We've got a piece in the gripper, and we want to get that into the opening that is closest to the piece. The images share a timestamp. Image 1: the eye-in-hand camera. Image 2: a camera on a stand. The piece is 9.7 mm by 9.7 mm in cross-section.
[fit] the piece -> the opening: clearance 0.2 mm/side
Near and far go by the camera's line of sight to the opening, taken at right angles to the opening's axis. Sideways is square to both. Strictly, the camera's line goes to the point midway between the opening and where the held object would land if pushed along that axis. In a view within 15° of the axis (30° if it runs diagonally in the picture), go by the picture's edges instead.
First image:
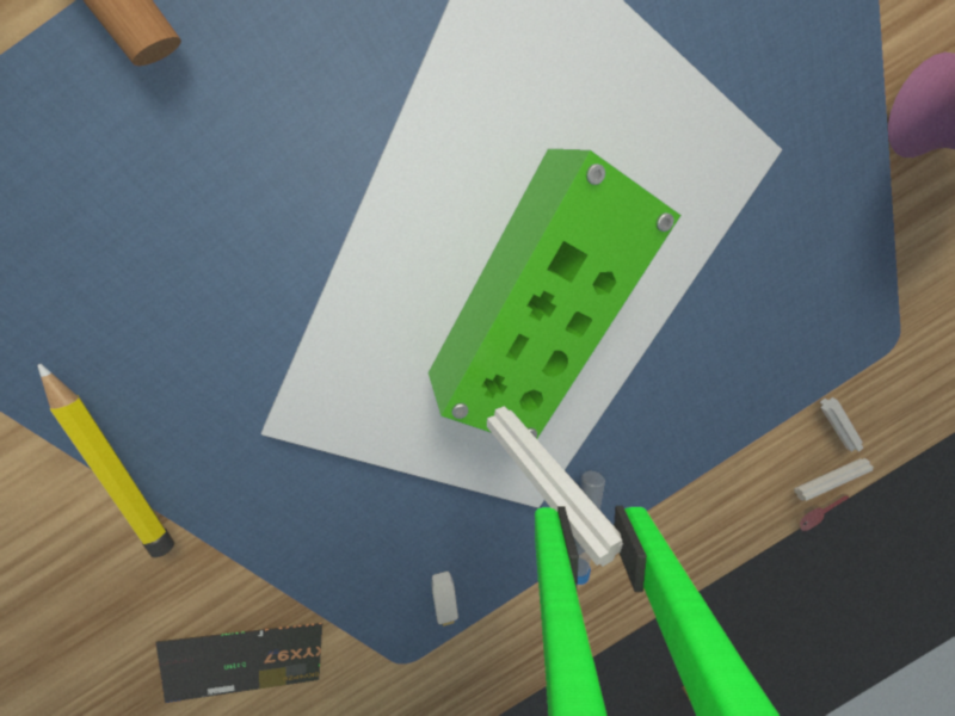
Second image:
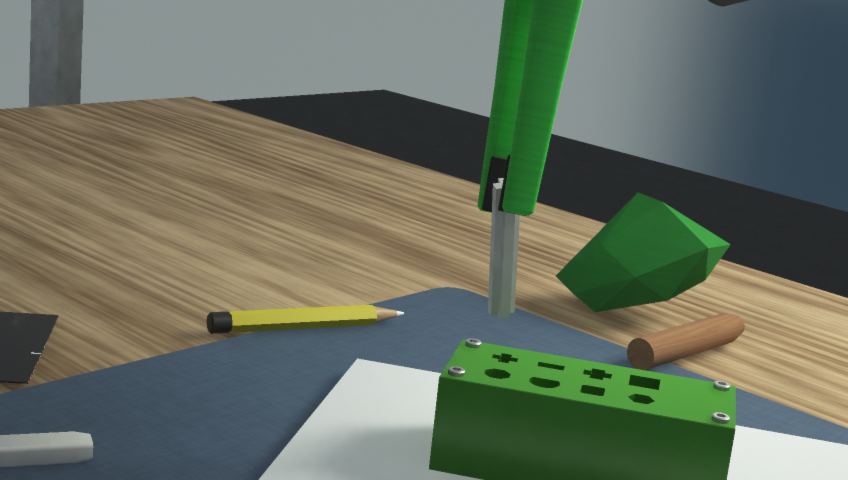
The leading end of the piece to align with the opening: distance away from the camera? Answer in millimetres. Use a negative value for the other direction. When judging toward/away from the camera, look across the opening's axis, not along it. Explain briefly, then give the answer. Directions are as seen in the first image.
The first image: leading end at x=498, y=418, opening at x=494, y=386
The second image: leading end at x=501, y=311, opening at x=504, y=358
Let g be the gap along the axis, d the offset away from the first image's camera, and s the offset to the right in the first image
s ≈ -4.2 mm
In the first image it looks 10.7 mm out along the axis: 0.55 g + 0.84 d + 0.02 s = 10.7
In the second image it looks 17.7 mm out along the axis: 0.94 g - 0.25 d - 0.23 s = 17.7
Solving: g = 18.1 mm, d = 1.0 mm
So: -1.0
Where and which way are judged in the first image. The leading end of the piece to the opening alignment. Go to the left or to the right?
right
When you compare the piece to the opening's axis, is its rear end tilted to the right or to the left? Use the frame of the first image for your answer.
right
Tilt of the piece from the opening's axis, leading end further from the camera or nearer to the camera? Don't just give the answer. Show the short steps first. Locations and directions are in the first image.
If it were straight, the piece would be seen about 37° from end-on
It's seen about 54° from end-on
Its rear end leans 54 - 37 = 17° further from the camera, so its leading end points nearer to the camera
So: nearer
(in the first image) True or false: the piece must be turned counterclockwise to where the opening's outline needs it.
False
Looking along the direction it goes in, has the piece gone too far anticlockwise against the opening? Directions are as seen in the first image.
Yes
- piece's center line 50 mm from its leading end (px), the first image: x=592, y=529
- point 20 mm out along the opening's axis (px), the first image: x=509, y=413
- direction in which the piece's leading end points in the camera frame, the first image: [-0.50, -0.52, 0.69]
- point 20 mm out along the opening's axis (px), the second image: x=511, y=309
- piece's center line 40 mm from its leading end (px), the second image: x=505, y=225
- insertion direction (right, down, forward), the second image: [-0.10, 0.96, 0.27]
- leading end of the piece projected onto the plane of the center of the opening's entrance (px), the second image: x=495, y=355
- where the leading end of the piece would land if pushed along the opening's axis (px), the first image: x=486, y=393
